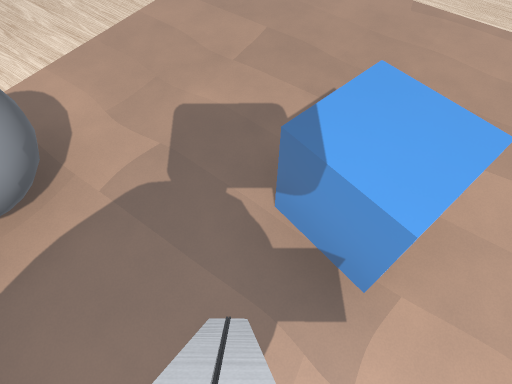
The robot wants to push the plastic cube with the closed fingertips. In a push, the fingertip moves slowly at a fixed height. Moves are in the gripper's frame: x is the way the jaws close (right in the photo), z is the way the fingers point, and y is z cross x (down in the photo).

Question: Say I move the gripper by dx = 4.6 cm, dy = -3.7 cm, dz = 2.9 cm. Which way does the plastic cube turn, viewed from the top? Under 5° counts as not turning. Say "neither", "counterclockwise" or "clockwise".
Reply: neither
